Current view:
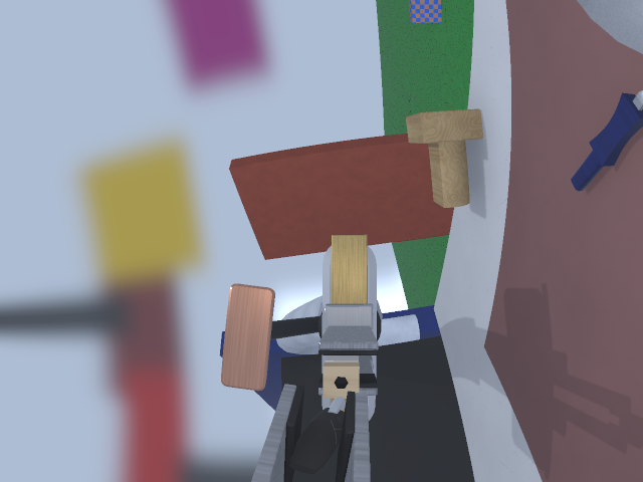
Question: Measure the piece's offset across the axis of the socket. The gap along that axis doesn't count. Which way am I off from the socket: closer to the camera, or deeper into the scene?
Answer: Deeper into the scene.
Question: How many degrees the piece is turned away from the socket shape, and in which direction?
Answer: 7.4° clockwise
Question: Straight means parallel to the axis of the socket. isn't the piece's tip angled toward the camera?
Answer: yes
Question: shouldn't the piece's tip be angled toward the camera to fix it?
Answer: no
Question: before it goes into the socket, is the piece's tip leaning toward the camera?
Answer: yes
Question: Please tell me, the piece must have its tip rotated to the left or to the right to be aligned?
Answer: To the left.
